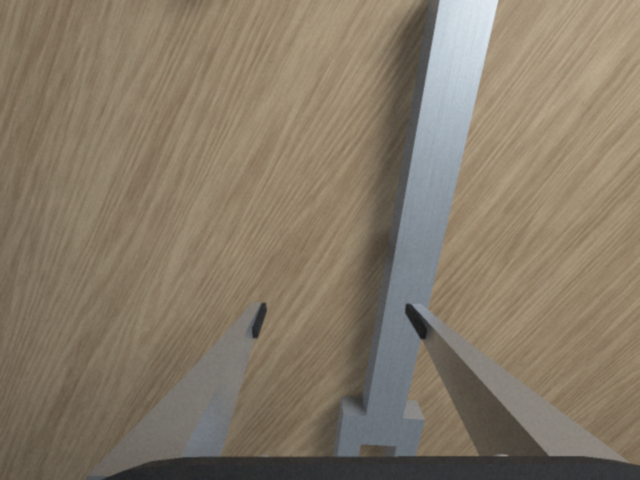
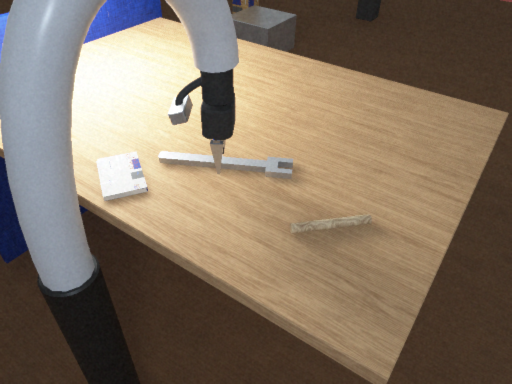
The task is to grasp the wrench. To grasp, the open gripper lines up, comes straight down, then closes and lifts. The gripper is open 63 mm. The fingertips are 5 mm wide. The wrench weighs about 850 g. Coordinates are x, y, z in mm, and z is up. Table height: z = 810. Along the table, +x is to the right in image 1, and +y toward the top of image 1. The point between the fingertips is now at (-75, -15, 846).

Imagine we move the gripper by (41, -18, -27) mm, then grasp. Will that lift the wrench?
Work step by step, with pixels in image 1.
Open fingertips: (348, 310) and (457, 311)
Their height above the table: 10 mm
Way in: clear.
The fingers overlap it by 4 mm from their tips.
Width at the pads: 23 mm
Once gripped, the pads press on it about 5° from head-on.
Weight: about 850 g
Center of mass: (401, 306), 3 mm horizontally from the middle of where it's gripped
The pads can hold that.
Answer: Yes.
